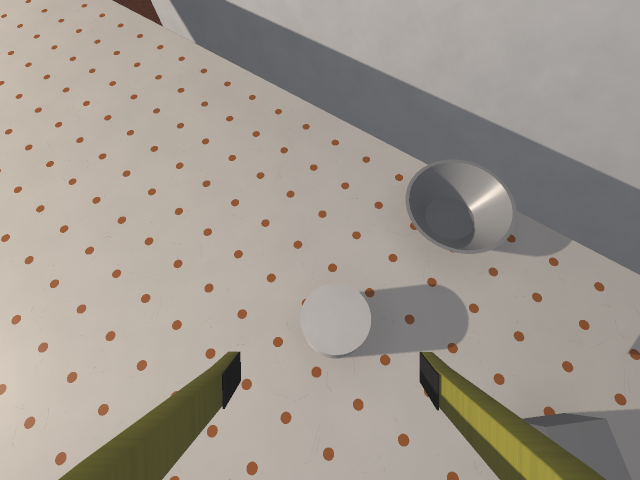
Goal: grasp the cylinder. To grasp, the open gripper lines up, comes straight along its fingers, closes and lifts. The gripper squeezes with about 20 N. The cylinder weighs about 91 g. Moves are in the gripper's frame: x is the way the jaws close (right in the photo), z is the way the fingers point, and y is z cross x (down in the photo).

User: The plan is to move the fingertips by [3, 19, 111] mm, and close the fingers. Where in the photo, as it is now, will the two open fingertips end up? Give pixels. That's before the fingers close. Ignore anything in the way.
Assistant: [280, 334] and [386, 334]

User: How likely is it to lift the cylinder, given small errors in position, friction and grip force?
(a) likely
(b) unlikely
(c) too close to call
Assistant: a

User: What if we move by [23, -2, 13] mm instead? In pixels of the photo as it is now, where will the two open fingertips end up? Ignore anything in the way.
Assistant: [288, 353] and [454, 353]

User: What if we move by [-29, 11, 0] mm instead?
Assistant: [185, 388] and [362, 388]

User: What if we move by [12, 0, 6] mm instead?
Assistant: [265, 361] and [438, 362]

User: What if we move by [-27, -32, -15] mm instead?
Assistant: [172, 311] and [367, 311]
